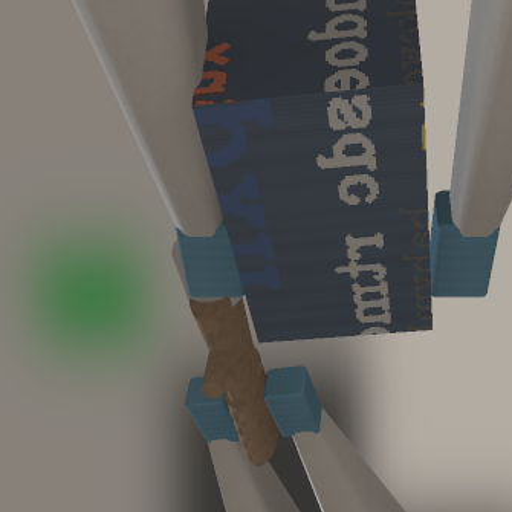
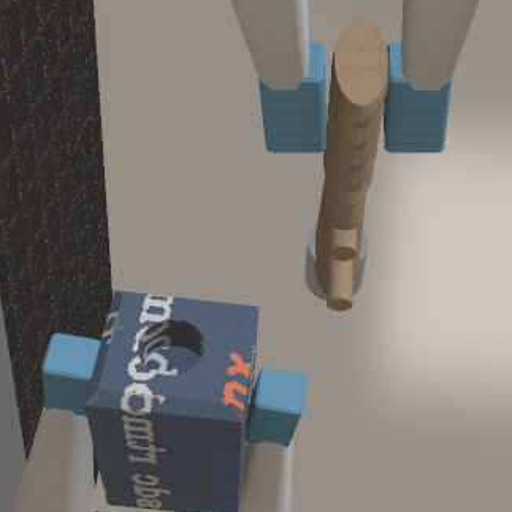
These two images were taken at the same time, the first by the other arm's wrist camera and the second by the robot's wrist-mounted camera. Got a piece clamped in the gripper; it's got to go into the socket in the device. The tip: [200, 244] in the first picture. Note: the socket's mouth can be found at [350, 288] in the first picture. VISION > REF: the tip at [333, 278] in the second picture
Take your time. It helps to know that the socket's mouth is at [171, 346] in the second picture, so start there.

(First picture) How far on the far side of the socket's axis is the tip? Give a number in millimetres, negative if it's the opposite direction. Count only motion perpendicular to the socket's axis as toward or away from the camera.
23
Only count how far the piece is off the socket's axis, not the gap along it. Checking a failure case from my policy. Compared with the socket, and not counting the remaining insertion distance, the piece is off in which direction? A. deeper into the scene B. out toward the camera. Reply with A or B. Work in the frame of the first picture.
A
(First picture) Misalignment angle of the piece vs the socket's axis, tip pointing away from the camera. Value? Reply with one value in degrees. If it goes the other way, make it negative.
5
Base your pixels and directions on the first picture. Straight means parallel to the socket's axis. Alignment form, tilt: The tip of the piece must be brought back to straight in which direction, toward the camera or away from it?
The tip must be brought back 5° toward the camera.
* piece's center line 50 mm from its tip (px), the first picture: [256, 417]
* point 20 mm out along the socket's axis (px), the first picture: [360, 363]
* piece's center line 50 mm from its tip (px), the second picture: [356, 96]
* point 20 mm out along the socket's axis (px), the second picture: [166, 281]
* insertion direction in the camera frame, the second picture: [-0.12, 0.60, 0.79]
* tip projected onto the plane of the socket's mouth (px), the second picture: [331, 288]
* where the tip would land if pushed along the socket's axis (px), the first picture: [195, 232]
